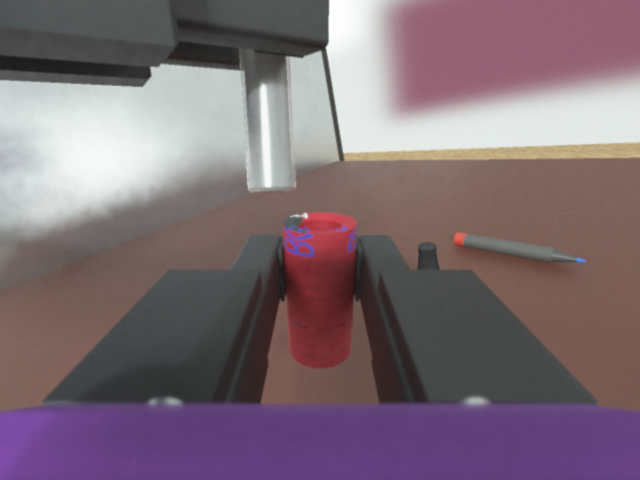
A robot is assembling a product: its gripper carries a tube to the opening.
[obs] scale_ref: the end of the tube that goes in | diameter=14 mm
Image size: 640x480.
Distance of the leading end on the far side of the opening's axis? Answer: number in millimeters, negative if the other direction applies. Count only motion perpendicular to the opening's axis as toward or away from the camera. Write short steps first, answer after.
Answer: Leading end at (272, 191), opening at (319, 222)
Gap along the axis ≈ 12.4 mm
Pushed straight in, it lands at (274, 231)
Its miss has a component of 8.3 px nearer to the camera
Scale that way ≈ 0.97 px/mm
Offset = 8.3 / 0.97 = 8.6 mm
Answer: -8.6

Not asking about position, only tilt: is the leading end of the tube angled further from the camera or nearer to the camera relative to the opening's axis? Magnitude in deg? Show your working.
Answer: If it were straight, the tube would be seen about 78° from end-on
It's seen about 93° from end-on
Its rear end leans 93 - 78 = 15° further from the camera, so its leading end points nearer to the camera
Answer: 15 deg nearer
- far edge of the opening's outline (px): (318, 215)
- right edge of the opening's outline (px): (341, 221)
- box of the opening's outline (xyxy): [297, 215, 342, 229]
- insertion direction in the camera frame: [0.00, 0.93, 0.35]
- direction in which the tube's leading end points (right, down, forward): [0.04, 0.99, 0.10]
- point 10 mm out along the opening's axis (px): (319, 192)
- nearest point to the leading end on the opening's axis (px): (319, 185)
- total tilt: 15 deg
